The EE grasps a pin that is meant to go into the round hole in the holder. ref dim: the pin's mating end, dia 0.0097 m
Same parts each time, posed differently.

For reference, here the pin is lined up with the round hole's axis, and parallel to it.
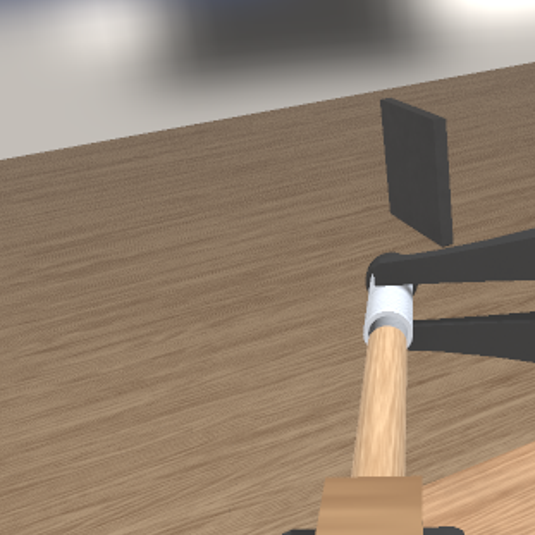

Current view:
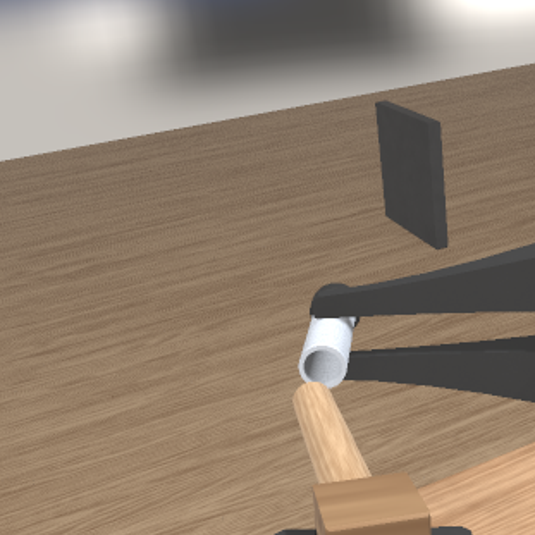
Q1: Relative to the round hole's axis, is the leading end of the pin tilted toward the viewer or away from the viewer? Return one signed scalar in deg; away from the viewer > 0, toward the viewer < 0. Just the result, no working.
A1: +14

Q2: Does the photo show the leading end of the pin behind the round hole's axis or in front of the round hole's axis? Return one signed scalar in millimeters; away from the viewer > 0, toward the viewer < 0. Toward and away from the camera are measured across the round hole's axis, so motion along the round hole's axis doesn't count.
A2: +3.0
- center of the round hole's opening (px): (322, 367)

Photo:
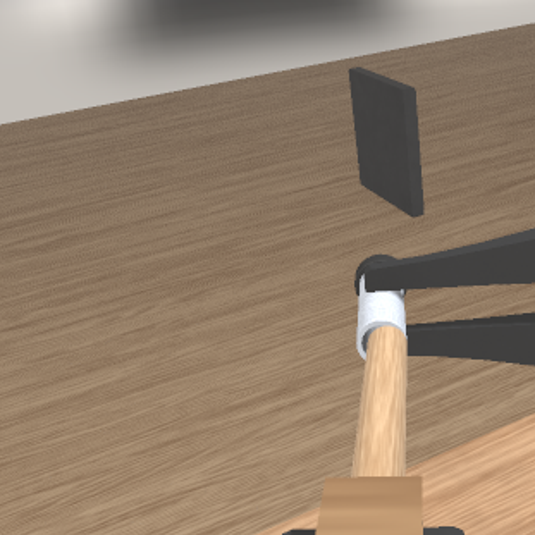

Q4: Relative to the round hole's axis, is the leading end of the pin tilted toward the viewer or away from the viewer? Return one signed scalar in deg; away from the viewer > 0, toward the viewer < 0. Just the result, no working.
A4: +2

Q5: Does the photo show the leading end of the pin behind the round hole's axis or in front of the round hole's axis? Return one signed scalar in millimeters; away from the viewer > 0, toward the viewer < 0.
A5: -0.9
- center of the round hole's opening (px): (381, 343)
